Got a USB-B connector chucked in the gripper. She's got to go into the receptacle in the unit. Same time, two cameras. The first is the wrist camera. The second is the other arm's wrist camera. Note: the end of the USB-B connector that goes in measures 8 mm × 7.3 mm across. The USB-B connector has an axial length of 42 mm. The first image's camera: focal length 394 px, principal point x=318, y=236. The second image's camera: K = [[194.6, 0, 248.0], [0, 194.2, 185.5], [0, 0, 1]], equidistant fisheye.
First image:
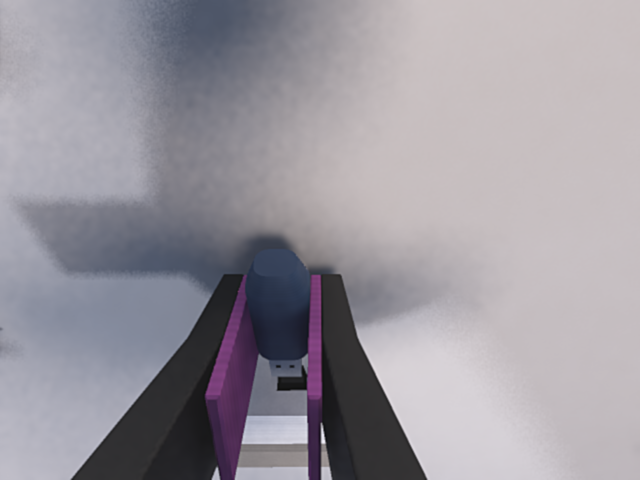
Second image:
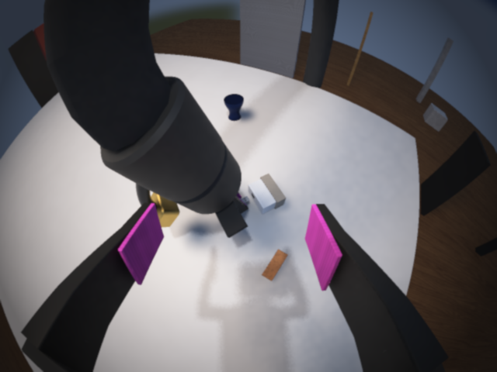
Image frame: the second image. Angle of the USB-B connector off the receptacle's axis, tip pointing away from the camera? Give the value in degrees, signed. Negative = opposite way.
0

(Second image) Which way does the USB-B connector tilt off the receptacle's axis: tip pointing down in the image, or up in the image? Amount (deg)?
0 degrees

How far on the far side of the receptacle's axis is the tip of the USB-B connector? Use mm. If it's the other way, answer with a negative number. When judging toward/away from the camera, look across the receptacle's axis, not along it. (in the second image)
-0.6

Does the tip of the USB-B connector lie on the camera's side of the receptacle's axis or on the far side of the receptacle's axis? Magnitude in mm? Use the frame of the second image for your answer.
Camera's side, 0.6 mm

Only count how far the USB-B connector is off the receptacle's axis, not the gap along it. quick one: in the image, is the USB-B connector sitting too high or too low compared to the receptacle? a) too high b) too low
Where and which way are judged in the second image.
b

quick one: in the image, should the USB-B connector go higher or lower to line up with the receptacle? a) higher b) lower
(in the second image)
a

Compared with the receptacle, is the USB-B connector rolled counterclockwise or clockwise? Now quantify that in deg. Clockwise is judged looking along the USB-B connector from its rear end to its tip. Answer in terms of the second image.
0 degrees
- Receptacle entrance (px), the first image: x=292, y=377
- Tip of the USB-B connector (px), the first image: x=287, y=364
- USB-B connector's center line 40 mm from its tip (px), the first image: x=276, y=268
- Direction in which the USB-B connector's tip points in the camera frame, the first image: [0.00, 0.71, 0.70]
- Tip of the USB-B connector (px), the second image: x=248, y=198
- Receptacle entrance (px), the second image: x=253, y=196
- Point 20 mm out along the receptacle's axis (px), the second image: x=241, y=201
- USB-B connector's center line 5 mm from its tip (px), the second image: x=245, y=200
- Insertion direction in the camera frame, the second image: [0.88, -0.41, 0.25]
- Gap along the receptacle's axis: 8.4 mm
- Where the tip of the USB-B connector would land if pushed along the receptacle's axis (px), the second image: x=253, y=196
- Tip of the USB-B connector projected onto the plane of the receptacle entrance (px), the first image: x=288, y=378
